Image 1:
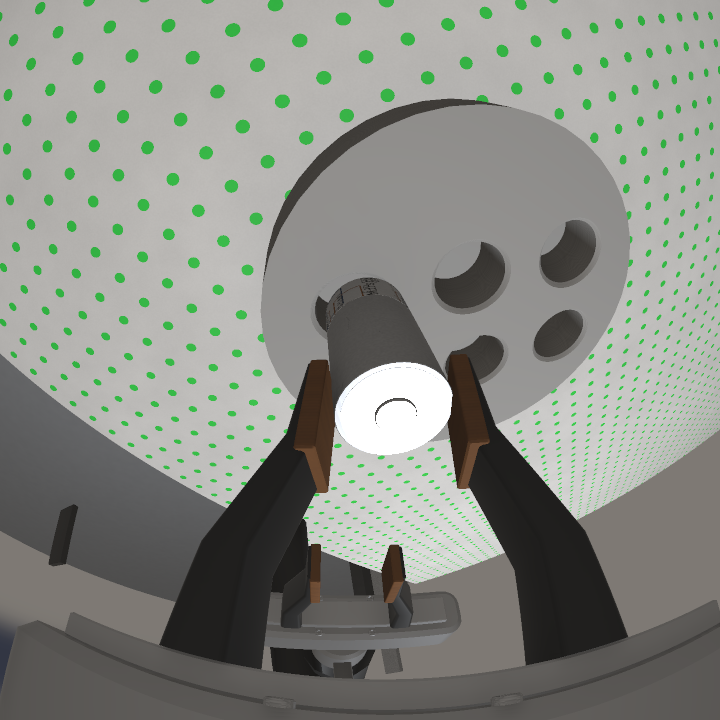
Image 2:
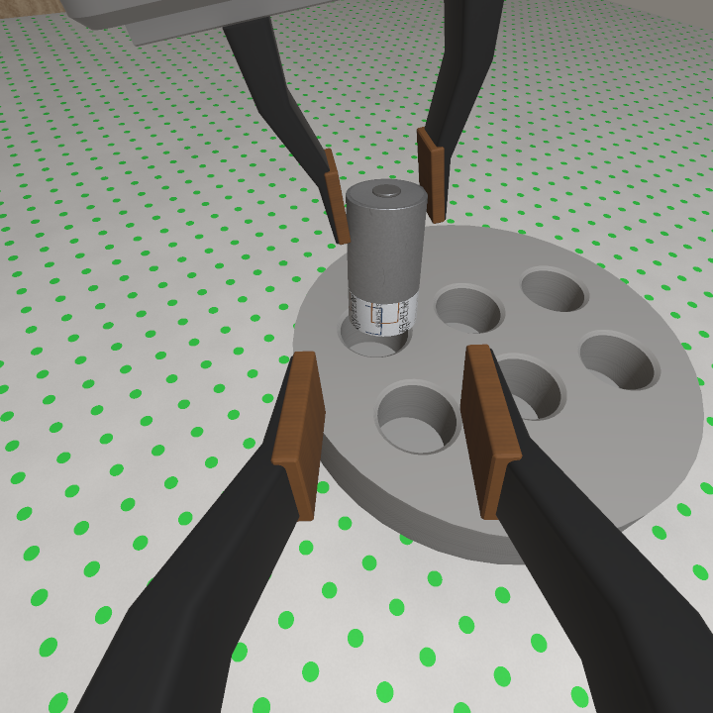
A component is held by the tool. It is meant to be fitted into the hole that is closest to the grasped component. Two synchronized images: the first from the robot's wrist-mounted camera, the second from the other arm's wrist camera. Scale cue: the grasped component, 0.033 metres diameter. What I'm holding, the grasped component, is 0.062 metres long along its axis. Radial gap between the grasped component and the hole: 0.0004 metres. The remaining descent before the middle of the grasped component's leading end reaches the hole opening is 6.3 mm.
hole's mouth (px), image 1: [355, 311]
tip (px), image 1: [366, 315]
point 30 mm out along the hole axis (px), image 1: [366, 358]
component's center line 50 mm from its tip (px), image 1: [388, 389]
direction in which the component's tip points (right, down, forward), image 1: [-0.11, -0.53, 0.84]
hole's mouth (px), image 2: [374, 328]
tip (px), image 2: [382, 316]
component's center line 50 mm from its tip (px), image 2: [385, 218]
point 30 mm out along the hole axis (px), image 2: [379, 282]
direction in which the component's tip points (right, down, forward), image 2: [0.01, 0.77, 0.64]
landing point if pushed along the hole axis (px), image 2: [381, 325]
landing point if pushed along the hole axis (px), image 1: [363, 306]
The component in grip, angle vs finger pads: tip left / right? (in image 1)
left
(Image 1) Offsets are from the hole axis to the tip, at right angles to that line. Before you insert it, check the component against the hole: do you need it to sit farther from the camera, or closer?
Farther
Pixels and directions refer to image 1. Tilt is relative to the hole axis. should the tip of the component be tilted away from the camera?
no
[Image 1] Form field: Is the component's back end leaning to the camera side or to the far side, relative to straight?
The back end leans 10° to the camera side.
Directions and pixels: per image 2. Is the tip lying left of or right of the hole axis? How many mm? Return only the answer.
right, 3.2 mm
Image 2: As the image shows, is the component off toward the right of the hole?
Yes
